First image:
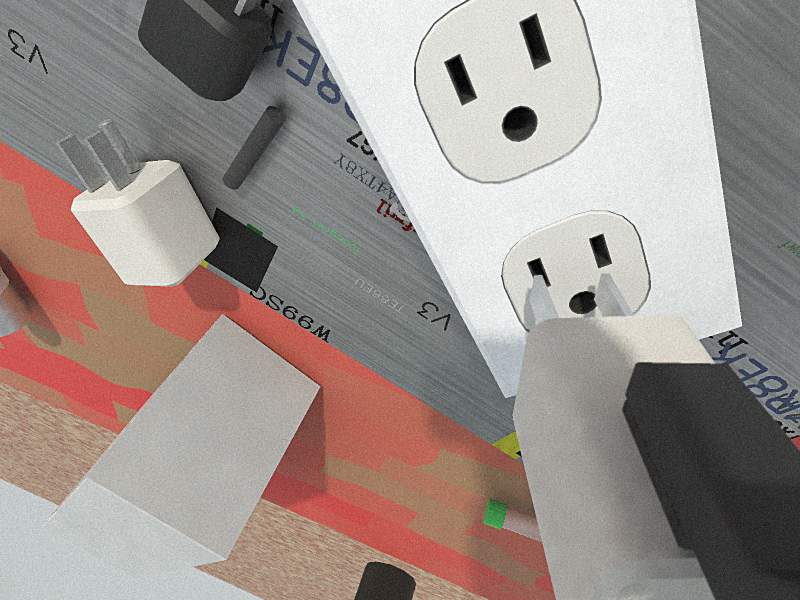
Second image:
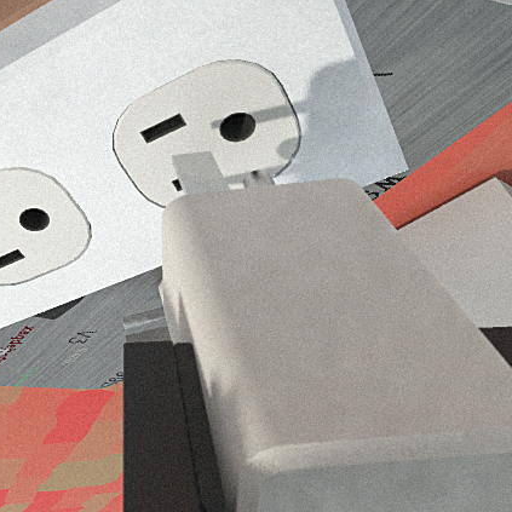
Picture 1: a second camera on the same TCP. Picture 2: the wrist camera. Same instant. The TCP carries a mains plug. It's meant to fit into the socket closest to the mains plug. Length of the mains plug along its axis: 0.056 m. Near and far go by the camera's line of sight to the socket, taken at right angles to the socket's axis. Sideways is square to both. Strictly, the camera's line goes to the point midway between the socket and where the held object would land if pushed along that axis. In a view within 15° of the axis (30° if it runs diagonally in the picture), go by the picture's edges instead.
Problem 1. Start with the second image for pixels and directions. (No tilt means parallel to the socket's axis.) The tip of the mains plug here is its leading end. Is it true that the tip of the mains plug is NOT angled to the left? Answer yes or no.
no

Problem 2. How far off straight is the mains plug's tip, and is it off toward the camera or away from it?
2°, away from the camera

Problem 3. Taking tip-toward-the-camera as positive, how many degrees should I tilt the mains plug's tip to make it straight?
2 degrees

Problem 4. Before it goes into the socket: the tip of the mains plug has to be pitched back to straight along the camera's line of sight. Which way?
Toward the lens

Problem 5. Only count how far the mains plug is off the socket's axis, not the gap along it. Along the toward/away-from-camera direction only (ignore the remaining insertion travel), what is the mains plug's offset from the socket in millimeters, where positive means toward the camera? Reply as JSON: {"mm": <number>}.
{"mm": -4.3}

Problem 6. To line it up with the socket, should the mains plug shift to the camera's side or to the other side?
the camera's side

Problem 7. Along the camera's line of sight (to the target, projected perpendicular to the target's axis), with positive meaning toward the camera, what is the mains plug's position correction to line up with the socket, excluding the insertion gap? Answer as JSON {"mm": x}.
{"mm": 4.3}

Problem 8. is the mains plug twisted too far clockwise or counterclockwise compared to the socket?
clockwise

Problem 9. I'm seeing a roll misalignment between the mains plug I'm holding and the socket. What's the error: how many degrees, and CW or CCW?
25° CW
